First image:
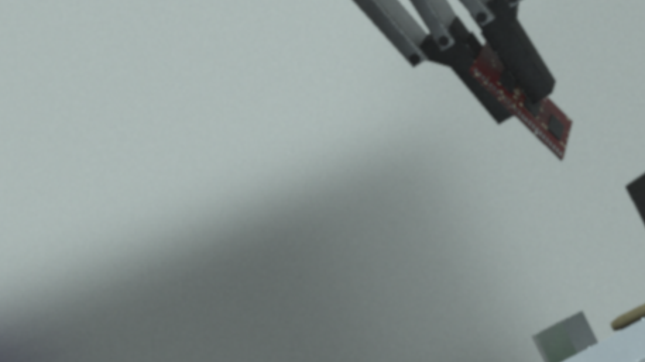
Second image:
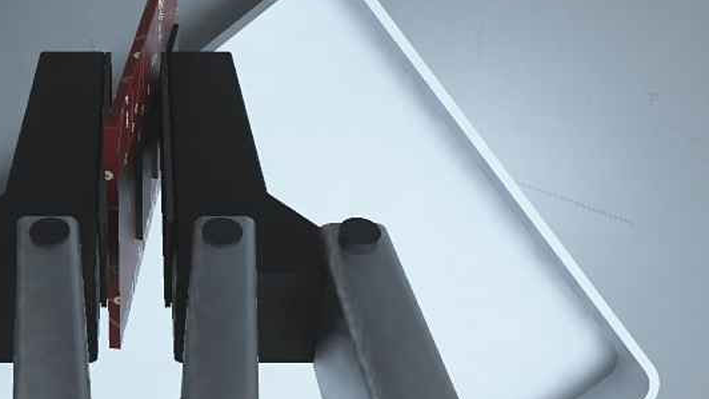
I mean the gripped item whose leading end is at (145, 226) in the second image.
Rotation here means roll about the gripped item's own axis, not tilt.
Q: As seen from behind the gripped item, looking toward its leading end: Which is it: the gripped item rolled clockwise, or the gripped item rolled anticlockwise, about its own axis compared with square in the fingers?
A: Clockwise
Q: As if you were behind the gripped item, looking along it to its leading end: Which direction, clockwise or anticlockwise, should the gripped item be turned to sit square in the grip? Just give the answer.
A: Anticlockwise
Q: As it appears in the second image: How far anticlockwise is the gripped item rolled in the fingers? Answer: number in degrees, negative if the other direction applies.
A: -10
